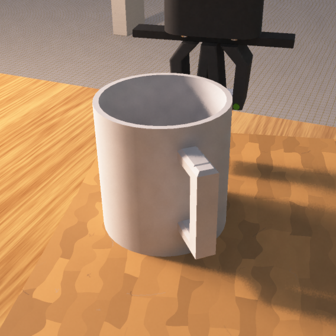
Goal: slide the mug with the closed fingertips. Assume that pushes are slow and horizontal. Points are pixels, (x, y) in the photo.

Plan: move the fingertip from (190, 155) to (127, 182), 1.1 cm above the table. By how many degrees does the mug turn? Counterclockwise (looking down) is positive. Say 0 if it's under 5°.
31
